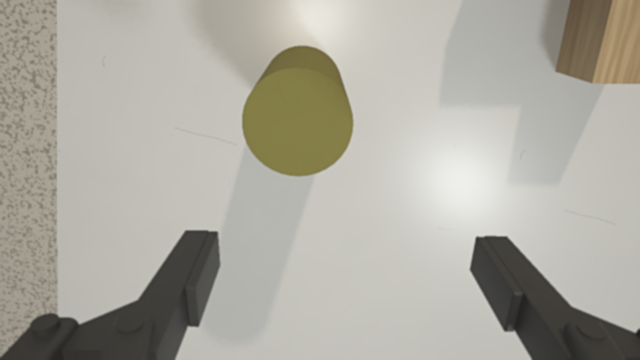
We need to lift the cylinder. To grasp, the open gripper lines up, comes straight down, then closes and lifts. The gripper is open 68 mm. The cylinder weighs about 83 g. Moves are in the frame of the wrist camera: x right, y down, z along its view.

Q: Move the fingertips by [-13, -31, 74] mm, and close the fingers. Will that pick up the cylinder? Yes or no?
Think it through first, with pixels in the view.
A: Open fingertips: [228, 151] and [385, 154]
Their height above the table: 45 mm
Way in: clear.
The fingers overlap it by 28 mm from their tips.
They only catch its edge, so the first finger pushes it aside.
Answer: No

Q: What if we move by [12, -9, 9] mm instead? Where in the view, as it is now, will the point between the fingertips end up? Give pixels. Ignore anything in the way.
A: [387, 213]

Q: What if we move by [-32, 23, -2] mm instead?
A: [225, 339]

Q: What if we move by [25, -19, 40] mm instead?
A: [409, 179]
